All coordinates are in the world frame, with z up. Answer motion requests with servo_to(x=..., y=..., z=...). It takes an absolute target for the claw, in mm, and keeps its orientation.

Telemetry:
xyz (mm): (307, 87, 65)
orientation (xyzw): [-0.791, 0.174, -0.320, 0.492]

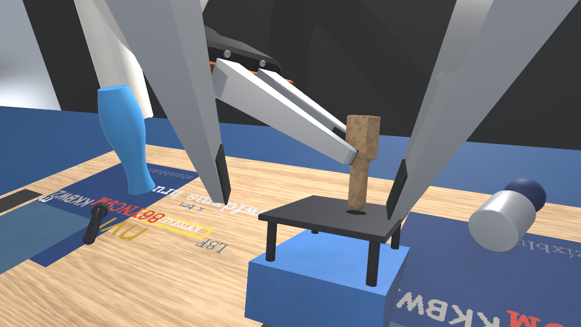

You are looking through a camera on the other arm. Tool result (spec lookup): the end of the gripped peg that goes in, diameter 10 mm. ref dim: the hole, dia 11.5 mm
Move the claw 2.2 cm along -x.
servo_to(x=285, y=87, z=65)
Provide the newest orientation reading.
[-0.791, 0.174, -0.320, 0.492]
